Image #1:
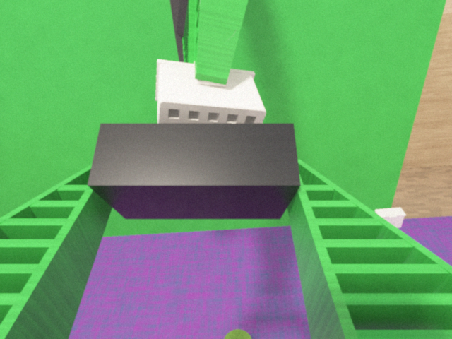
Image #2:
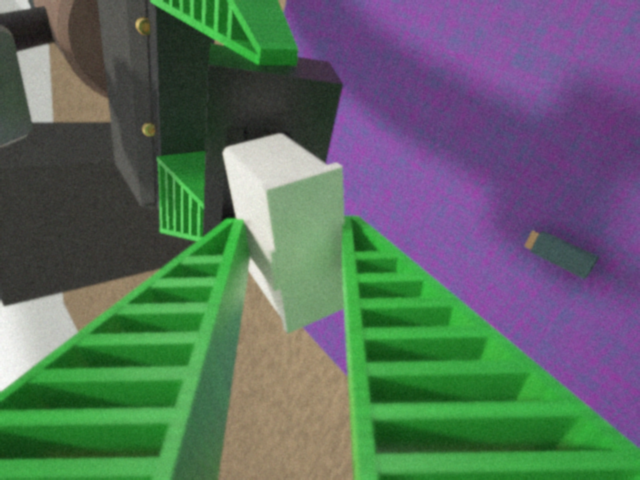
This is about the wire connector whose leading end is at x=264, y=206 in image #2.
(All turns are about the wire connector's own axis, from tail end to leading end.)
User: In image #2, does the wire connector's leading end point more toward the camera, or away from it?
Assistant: away
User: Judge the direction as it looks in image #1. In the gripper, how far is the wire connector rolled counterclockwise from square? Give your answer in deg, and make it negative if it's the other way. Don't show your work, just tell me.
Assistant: -1.8
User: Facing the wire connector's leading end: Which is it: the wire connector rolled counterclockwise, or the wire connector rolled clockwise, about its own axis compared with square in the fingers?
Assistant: clockwise
